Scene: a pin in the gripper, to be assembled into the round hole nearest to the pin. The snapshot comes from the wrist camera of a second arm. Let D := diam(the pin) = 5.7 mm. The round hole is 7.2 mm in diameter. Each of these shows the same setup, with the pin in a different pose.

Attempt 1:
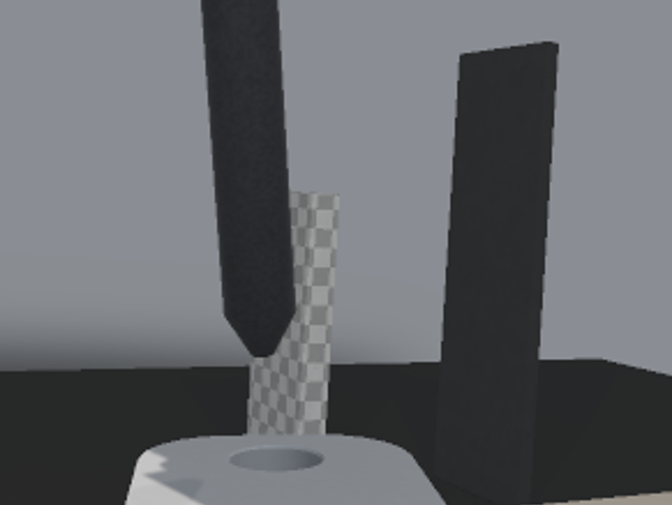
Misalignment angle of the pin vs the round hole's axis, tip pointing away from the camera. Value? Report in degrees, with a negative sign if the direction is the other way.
10
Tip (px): [262, 353]
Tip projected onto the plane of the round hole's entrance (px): [263, 453]

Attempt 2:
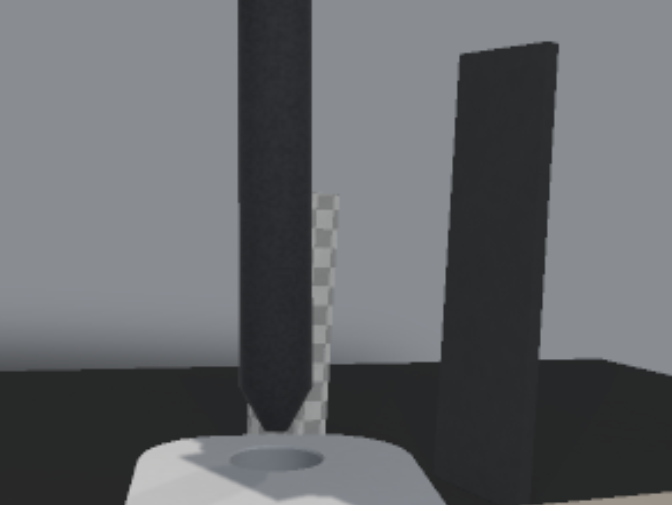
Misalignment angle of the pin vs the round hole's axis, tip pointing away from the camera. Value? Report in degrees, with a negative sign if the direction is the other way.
0
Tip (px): [275, 429]
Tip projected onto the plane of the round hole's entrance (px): [276, 457]

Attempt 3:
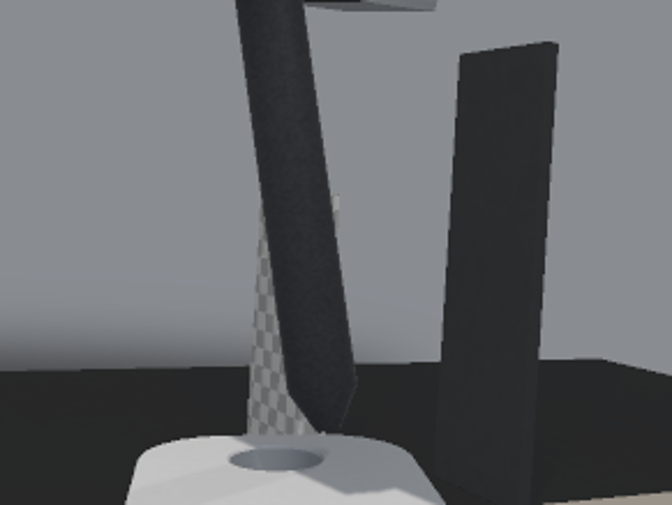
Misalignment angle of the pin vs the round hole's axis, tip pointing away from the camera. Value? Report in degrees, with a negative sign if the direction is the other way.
-7
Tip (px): [328, 430]
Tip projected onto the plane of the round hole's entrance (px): [328, 447]
